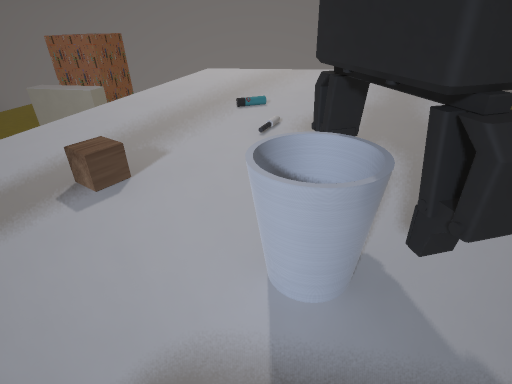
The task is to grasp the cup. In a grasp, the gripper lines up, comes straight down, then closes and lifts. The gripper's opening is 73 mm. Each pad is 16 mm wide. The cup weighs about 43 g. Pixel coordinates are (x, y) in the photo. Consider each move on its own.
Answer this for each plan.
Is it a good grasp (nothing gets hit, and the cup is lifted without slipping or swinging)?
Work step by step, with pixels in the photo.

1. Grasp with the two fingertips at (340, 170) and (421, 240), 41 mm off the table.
Way in: clear.
The fingers overlap it by 29 mm from their tips.
They meet a corner or a slope.
That's too steep for friction to hold.
Answer: No.

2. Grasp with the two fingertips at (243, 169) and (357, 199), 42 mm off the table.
Way in: a finger hits the cup at (371, 145).
Answer: No.

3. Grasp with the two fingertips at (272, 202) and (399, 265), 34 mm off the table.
Way in: a finger hits the cup at (260, 143).
Answer: No.
